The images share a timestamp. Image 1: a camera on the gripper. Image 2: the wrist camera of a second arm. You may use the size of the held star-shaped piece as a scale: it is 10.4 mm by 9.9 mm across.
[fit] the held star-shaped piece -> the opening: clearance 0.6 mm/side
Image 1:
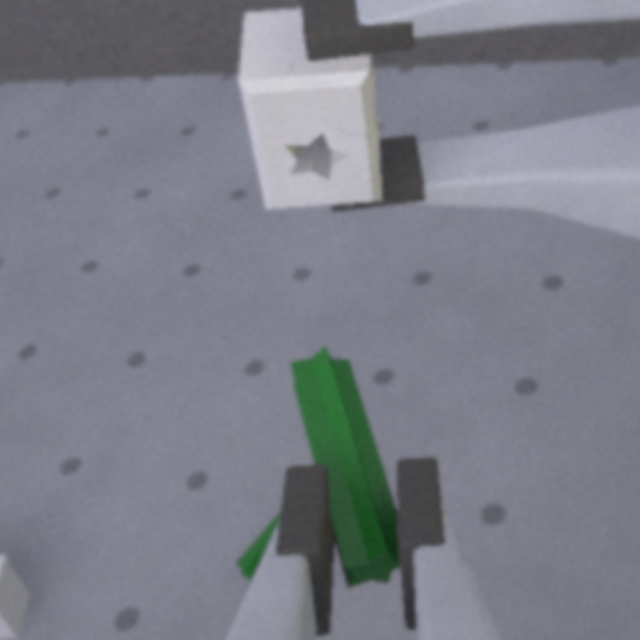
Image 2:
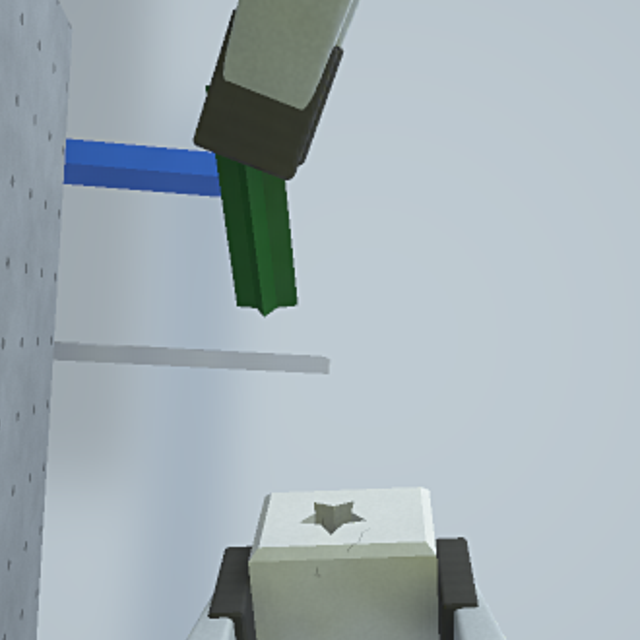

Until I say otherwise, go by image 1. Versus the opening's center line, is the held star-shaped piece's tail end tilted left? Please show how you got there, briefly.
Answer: Leading end at [317, 367]
30 mm back along its center line: [363, 526]
If it were straight, that would be at [316, 535]
The difference has a component of 47.2 px right
At about 6.82 px/mm, that's 47.2 / 6.82 = 6.9 mm
Its tail end leans asin(6.9 / 30) = 13° that way, so its leading end points left
Answer: No
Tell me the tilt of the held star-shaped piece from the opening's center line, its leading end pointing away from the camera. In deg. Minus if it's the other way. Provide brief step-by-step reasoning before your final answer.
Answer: If it were straight, the held star-shaped piece would be seen about 54° from end-on
It's seen about 53° from end-on
Its tail end leans 54 - 53 = 1° toward the camera, so its leading end points away from the camera
Answer: +1
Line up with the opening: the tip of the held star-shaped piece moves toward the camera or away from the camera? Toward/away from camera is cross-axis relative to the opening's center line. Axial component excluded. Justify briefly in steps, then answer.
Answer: Image 1: leading end at [317, 367], opening at [315, 158]
Image 2: leading end at [268, 301], opening at [332, 515]
Let g be the gap along the axis, d the offset away from image 1's camera, and s the offset to the right in image 1
s ≈ 0.6 mm
In image 1 it looks 34.6 mm out along the axis: 0.68 g + 0.73 d = 34.6
In image 2 it looks -8.3 mm across the axis (right is positive): -0.98 d - 0.2 s = -8.3
Solving: g = 41.9 mm, d = 8.3 mm
Answer: Toward
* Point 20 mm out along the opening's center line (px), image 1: [314, 237]
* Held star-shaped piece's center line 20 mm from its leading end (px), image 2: [255, 190]
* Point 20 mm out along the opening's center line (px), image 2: [326, 416]
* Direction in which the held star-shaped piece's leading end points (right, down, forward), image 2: [0.04, 0.85, 0.53]
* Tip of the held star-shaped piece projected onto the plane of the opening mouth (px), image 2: [287, 516]
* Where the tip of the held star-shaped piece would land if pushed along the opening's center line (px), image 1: [318, 190]
